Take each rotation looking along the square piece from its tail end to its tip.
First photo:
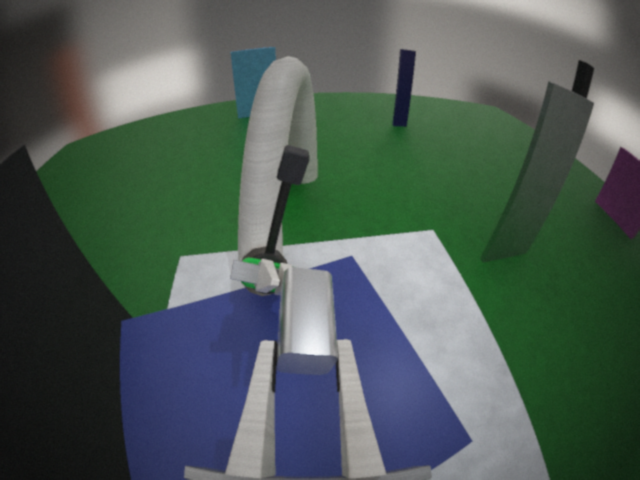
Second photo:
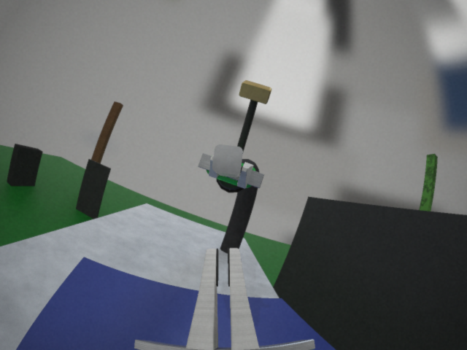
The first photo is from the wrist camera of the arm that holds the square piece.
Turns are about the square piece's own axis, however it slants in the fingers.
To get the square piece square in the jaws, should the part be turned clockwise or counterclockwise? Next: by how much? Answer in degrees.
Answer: Counterclockwise, 12 deg
